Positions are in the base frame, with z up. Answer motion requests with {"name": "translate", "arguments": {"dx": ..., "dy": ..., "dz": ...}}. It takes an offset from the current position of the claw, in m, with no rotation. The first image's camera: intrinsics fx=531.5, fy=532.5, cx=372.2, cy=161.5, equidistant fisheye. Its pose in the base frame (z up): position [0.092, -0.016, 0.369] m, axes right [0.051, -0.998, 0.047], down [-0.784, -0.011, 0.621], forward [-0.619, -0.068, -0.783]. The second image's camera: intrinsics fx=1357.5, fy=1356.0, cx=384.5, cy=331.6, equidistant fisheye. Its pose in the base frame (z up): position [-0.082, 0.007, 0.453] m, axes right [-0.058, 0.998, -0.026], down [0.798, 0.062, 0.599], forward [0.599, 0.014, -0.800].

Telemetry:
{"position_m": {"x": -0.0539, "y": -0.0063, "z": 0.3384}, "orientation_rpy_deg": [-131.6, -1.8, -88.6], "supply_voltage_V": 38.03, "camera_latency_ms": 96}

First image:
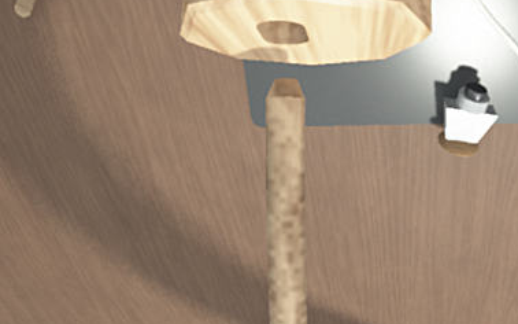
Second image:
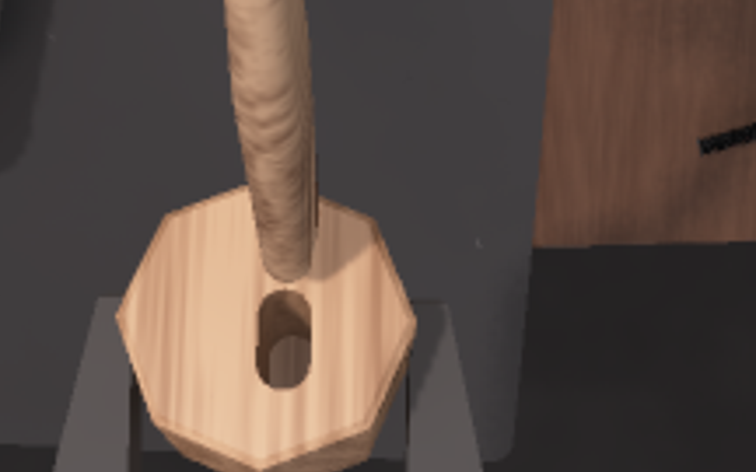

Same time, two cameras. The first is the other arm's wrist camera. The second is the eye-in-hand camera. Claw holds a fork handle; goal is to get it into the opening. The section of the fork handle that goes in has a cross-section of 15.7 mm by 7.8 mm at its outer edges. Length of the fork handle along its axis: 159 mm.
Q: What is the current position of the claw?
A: {"x": -0.0539, "y": -0.0063, "z": 0.3384}

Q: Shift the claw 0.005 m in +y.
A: {"name": "translate", "arguments": {"dx": 0.0000, "dy": 0.0050, "dz": 0.0000}}
